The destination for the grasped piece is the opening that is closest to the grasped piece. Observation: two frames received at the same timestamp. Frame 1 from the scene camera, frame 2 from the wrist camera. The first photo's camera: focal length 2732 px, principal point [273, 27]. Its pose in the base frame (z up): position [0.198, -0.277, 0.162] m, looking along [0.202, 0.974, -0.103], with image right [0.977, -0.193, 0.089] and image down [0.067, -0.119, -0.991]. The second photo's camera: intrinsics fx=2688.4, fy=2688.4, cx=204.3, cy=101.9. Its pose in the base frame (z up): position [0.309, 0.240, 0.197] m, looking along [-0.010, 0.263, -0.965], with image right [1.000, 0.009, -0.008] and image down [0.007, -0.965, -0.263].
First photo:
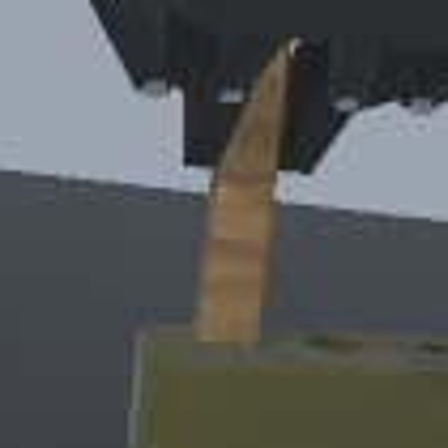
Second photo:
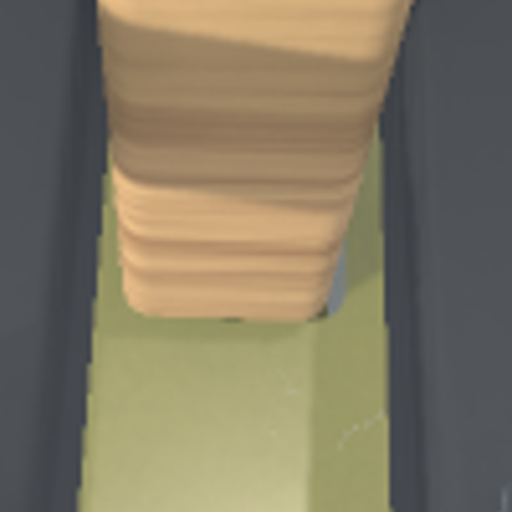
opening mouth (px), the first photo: [230, 338]
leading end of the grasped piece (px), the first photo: [226, 336]
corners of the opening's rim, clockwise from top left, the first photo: [196, 329], [255, 332], [265, 346], [205, 343]
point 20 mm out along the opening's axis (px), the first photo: [238, 244]
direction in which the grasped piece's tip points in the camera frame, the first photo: [-0.11, 0.99, 0.10]
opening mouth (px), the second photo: [243, 217]
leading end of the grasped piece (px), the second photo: [227, 217]
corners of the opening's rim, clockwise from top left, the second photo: [143, 114], [348, 119], [345, 322], [136, 316]
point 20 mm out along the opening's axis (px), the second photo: [245, 134]
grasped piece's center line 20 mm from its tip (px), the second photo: [235, 135]
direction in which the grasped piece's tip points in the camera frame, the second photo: [-0.01, 0.26, 0.96]
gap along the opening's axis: 0.3 mm
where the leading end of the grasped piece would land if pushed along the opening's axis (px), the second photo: [227, 218]
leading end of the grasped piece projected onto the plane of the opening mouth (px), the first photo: [226, 338]
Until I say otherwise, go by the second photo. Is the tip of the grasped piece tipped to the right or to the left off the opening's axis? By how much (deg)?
1.1° left
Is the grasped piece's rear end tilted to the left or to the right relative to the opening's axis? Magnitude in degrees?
1.1° right
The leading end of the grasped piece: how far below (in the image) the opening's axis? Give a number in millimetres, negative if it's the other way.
+0.1
